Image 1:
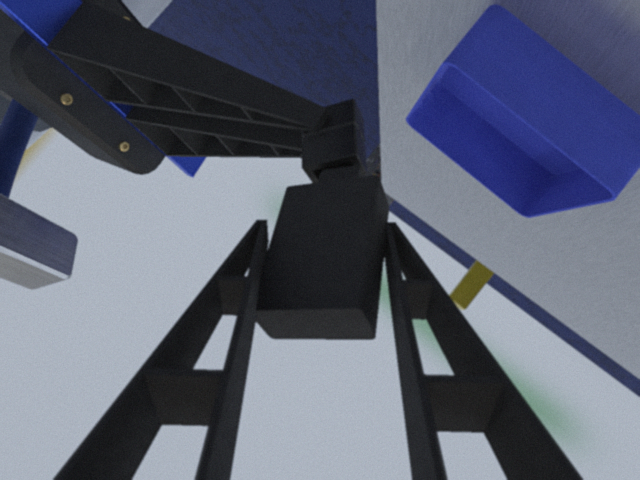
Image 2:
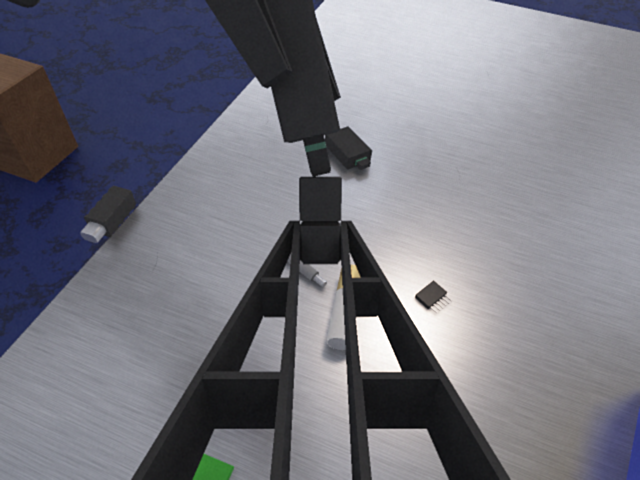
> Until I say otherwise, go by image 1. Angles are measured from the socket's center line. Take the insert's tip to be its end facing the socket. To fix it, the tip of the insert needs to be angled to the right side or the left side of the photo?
It needs to be angled to the left side.
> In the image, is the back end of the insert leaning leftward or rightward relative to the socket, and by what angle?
Leftward, 9°
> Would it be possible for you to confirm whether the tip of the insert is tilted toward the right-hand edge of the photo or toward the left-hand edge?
It is tilted toward the right-hand edge.
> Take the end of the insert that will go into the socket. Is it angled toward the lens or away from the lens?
Away from the lens
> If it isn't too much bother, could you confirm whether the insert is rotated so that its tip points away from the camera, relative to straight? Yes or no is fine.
Yes
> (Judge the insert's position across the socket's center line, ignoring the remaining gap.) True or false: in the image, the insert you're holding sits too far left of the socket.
False
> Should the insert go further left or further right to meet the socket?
left
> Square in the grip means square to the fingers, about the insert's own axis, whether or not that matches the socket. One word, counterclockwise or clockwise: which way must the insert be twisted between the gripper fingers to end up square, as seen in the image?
clockwise
